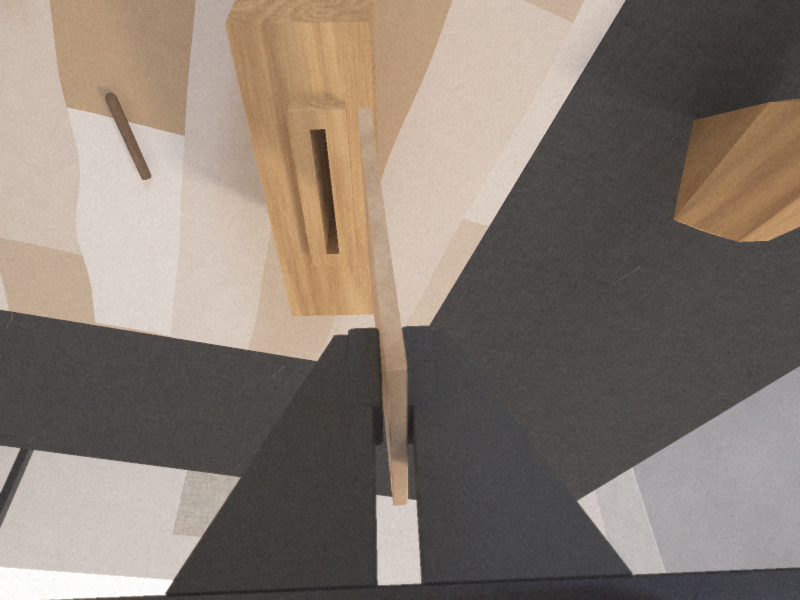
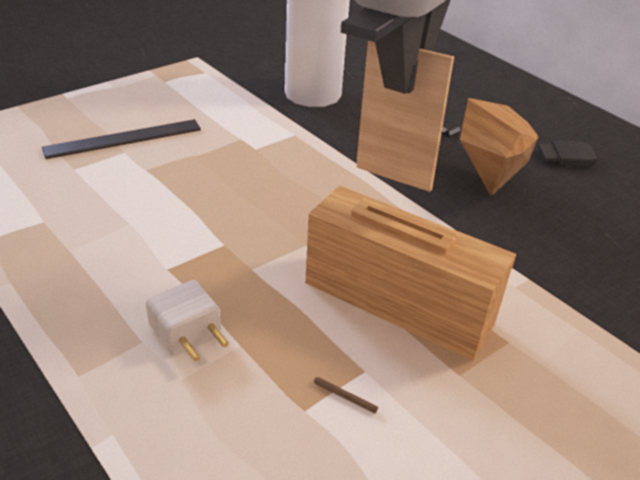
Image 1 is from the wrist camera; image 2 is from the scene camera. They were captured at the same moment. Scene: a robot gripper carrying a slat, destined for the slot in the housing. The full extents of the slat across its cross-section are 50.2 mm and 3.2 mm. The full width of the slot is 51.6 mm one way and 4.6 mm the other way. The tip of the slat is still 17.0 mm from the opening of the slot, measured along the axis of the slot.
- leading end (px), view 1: (368, 188)
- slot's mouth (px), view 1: (326, 198)
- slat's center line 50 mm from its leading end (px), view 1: (383, 319)
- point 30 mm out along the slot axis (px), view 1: (320, 263)
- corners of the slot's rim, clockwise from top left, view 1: (309, 129), (325, 129), (339, 253), (326, 253)
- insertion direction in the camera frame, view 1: [-0.02, -0.75, 0.66]
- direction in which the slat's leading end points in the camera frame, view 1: [-0.10, -0.72, 0.69]
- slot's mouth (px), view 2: (403, 222)
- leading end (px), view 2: (393, 178)
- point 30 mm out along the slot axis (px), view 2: (410, 181)
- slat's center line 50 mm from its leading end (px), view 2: (403, 102)
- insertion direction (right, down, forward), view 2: [-0.05, 0.78, 0.63]
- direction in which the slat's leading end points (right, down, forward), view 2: [-0.05, 0.83, 0.55]
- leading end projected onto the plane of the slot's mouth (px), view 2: (390, 200)
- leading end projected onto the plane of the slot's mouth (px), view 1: (369, 154)
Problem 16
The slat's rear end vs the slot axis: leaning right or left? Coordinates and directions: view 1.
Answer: right
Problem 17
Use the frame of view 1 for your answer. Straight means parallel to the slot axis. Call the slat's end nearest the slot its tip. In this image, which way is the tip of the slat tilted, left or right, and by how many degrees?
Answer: Left, 4 degrees
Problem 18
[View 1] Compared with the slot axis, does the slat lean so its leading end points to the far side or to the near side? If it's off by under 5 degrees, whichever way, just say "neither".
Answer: neither
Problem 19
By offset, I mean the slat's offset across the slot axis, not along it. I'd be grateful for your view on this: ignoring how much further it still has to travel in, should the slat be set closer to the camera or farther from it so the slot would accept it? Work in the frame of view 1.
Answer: farther
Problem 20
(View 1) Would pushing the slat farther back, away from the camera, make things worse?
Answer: No
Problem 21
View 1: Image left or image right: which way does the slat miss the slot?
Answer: Image right
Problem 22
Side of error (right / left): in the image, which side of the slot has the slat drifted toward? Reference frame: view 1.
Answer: Right
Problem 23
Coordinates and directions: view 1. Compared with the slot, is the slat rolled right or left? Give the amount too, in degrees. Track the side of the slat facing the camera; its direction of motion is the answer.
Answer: left, 1 degree
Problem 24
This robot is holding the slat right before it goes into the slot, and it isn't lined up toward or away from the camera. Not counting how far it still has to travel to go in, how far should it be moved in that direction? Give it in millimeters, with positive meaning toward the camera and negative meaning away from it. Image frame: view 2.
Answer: +20 mm
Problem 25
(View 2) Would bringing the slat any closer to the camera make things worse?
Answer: No
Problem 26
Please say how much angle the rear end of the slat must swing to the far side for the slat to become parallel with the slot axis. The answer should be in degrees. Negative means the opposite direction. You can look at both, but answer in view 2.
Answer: -5
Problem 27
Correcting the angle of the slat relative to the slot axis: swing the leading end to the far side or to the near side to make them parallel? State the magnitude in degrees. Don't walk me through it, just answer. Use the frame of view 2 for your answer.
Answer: far side, 5 degrees
